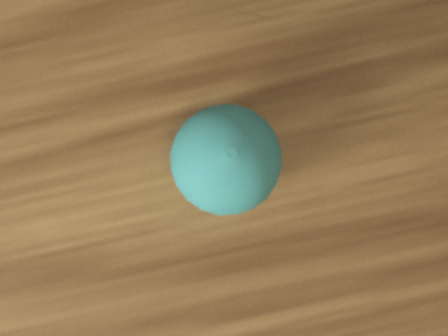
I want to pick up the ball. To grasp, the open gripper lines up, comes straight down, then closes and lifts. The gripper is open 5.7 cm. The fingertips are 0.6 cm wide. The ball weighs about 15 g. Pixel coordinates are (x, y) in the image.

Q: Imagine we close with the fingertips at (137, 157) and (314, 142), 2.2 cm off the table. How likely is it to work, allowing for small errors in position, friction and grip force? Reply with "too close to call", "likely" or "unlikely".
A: too close to call
